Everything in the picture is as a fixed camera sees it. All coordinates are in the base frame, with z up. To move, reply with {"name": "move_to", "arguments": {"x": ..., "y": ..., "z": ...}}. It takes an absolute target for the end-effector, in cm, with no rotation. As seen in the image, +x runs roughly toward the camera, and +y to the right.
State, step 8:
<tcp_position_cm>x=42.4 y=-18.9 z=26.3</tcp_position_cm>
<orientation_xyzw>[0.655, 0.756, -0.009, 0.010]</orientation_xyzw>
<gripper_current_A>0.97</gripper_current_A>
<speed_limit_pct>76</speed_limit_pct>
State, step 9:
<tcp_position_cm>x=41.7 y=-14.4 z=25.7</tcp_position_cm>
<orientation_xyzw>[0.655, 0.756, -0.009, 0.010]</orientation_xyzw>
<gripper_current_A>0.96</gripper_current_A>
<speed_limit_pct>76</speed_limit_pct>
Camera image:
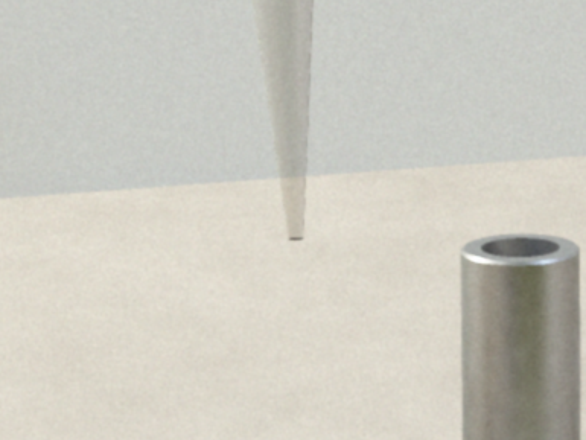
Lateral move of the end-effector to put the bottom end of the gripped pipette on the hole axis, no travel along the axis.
{"name": "move_to", "arguments": {"x": 41.5, "y": -11.1, "z": 25.7}}

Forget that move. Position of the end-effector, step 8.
x=42.4 y=-18.9 z=26.3
